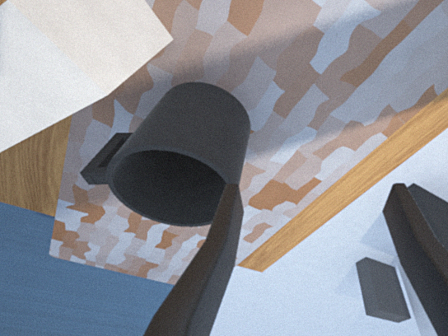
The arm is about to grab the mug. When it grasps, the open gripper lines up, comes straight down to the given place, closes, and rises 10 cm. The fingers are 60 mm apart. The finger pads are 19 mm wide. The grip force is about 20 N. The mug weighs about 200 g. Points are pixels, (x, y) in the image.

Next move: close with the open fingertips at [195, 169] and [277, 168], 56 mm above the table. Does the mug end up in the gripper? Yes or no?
Yes
